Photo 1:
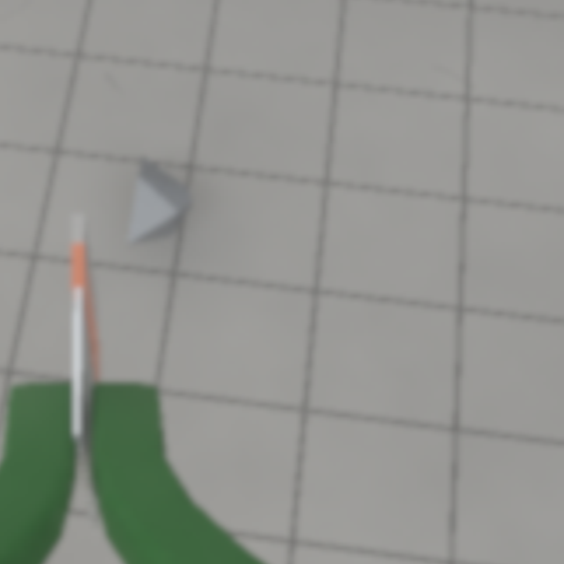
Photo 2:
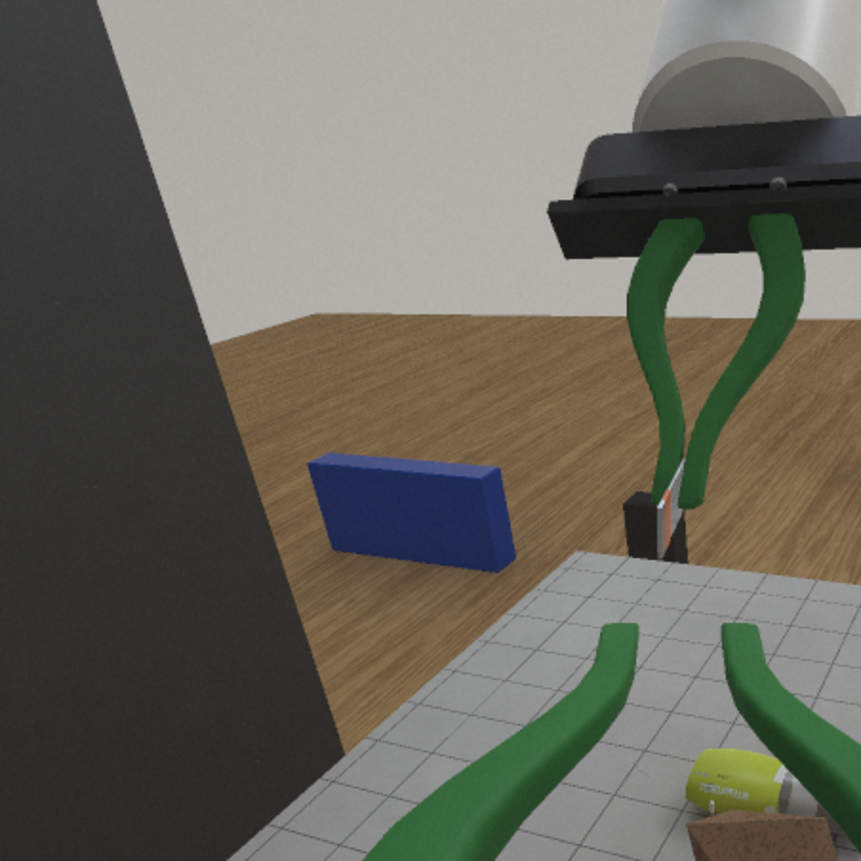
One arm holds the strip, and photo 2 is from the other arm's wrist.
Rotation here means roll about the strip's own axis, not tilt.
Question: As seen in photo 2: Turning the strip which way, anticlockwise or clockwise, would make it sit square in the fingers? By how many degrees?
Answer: 6° anticlockwise
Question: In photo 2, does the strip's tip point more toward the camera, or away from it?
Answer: Toward
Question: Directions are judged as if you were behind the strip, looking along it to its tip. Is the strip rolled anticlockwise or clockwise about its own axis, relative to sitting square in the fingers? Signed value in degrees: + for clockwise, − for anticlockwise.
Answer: -6
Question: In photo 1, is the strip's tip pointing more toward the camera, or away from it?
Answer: Away
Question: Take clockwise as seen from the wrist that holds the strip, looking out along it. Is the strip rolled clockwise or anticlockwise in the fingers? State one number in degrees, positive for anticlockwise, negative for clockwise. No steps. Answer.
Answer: 6
